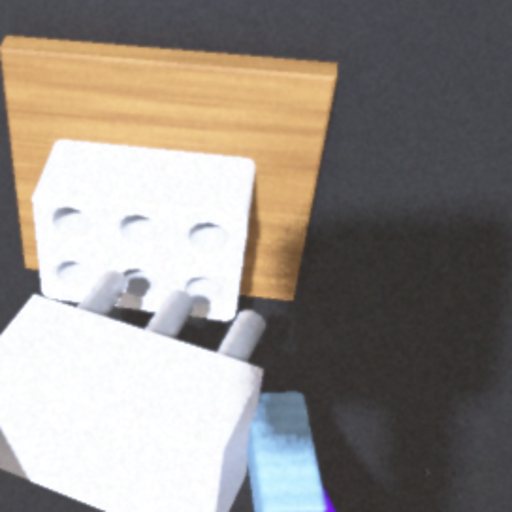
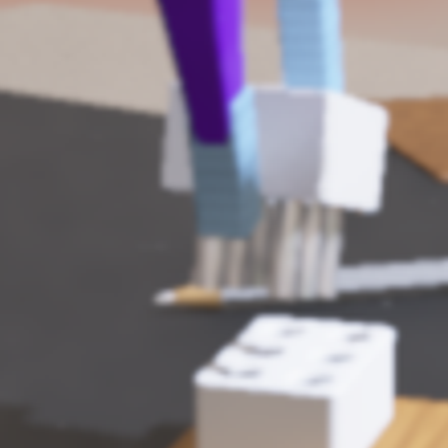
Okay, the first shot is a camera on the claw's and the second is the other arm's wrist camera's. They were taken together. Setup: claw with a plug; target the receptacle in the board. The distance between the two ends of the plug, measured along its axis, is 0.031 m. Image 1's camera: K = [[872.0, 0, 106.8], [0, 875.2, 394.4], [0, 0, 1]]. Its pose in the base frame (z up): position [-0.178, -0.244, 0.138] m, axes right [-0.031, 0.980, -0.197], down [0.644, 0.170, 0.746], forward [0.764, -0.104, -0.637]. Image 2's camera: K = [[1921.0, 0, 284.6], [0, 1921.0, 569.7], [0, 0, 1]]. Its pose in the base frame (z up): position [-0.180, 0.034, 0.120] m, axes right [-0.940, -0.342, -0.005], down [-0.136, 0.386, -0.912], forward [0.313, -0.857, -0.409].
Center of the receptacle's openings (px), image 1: (137, 260)
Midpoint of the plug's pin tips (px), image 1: (179, 327)
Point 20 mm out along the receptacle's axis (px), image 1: (115, 339)
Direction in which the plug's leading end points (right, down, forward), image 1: [0.44, -0.67, 0.59]
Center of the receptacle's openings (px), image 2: (297, 353)
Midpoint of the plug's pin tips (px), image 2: (266, 292)
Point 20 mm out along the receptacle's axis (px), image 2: (296, 236)
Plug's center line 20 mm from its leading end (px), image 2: (276, 166)
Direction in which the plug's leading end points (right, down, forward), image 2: [-0.09, 0.98, 0.18]
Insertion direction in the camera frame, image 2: [0.00, 0.91, 0.41]
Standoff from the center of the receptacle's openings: 13.0 mm
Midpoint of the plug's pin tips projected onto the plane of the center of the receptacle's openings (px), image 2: (266, 369)
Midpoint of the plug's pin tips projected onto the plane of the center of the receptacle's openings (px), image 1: (190, 276)

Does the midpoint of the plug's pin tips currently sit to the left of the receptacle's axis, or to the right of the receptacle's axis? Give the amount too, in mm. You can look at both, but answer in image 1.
Right, 9.9 mm

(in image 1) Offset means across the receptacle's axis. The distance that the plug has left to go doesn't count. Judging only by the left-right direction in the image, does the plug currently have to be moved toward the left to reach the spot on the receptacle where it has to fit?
Yes

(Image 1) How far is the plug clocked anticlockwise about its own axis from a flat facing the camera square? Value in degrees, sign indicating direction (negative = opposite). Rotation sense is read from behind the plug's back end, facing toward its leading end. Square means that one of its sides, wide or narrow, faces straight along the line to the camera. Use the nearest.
20

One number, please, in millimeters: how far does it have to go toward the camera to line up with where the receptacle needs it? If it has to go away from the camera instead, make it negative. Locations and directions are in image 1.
+0.9 mm

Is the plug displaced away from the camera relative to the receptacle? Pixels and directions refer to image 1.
Yes

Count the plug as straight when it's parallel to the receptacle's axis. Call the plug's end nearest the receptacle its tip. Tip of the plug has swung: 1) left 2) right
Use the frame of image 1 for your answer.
2

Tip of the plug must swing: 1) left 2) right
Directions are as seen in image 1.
1
